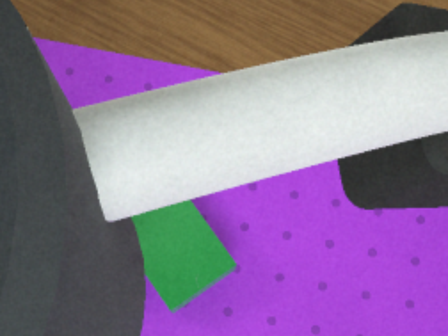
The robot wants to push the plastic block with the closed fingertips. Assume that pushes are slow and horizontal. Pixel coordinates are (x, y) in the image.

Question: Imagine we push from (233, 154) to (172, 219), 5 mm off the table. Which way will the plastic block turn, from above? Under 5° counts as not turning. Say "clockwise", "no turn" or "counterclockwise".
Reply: counterclockwise
